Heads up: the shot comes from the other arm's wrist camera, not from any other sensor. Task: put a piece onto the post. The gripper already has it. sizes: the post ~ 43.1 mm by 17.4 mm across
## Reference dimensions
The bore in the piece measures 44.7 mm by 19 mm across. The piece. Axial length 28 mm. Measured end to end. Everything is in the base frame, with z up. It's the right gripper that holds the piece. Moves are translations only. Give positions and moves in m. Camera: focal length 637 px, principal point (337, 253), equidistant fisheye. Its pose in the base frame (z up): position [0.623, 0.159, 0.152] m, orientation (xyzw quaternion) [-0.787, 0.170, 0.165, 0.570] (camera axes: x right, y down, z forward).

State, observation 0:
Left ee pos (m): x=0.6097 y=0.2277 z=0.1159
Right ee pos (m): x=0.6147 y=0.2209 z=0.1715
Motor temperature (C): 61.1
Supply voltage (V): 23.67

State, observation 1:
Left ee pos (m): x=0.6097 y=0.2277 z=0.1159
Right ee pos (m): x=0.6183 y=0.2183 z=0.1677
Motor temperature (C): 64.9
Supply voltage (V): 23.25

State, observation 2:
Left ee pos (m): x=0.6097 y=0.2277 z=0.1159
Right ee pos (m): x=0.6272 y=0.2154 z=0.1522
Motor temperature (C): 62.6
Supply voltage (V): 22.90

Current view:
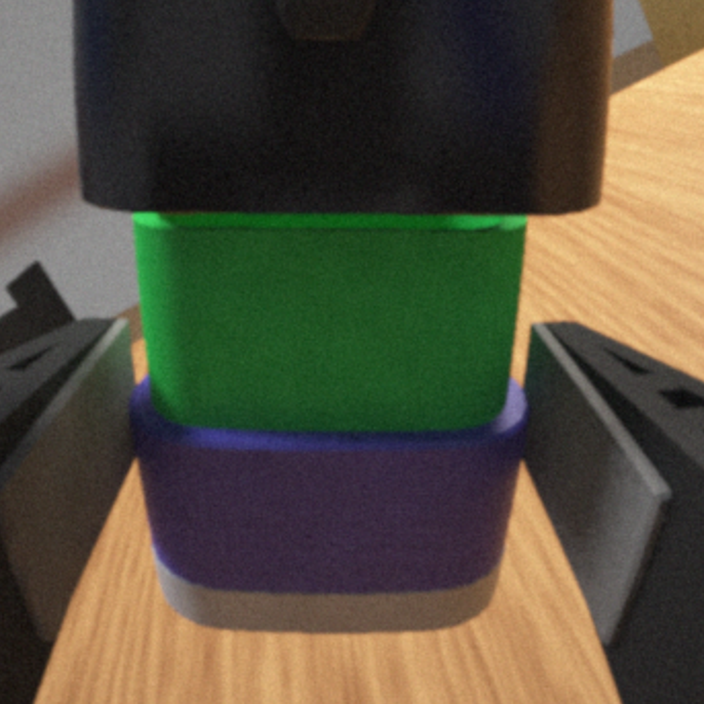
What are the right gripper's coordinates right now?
x=0.6272 y=0.2154 z=0.1522

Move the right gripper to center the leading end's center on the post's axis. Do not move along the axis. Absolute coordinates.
x=0.6269 y=0.2260 z=0.1523
